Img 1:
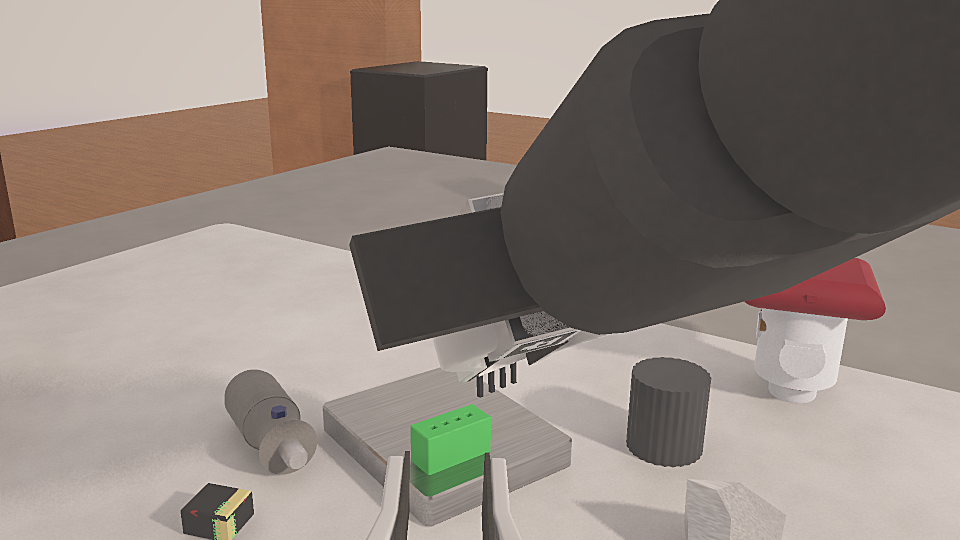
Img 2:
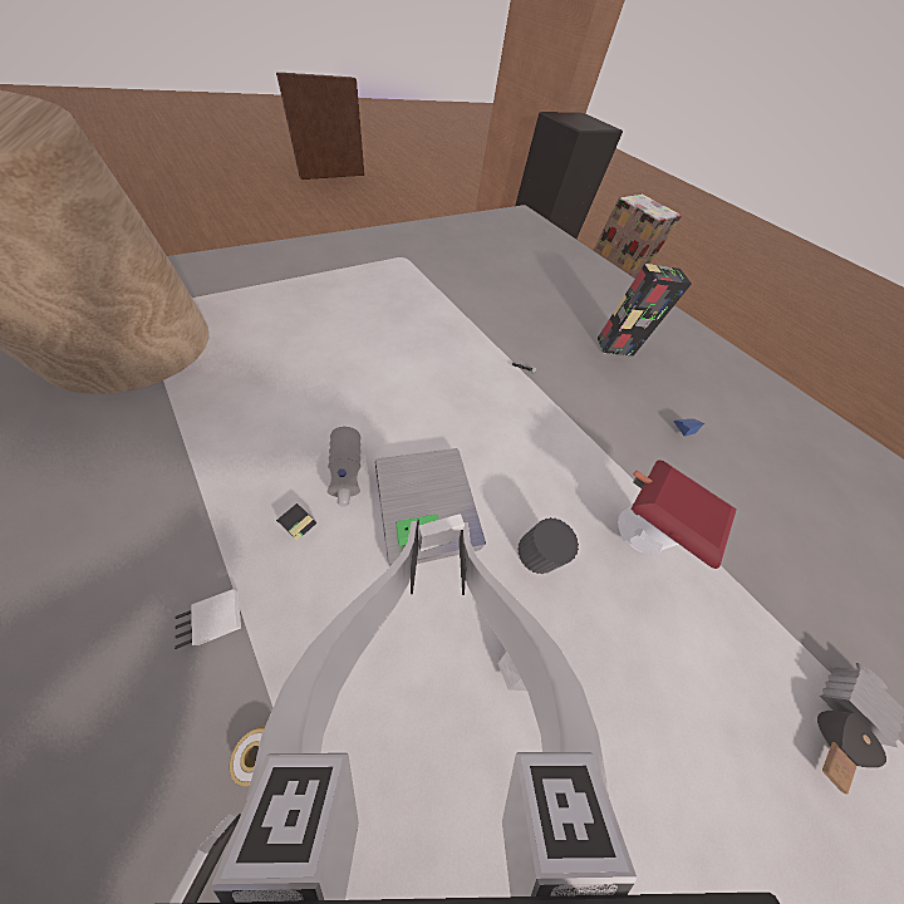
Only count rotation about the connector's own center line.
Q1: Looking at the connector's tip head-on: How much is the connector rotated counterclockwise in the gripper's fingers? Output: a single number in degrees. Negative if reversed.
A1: -20

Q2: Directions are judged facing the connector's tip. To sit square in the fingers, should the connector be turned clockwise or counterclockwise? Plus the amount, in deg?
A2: Counterclockwise, 20°

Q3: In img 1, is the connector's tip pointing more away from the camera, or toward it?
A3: Away

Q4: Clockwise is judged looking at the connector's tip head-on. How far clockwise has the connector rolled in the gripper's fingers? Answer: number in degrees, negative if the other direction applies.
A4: +20

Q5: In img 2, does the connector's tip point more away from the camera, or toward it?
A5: Away
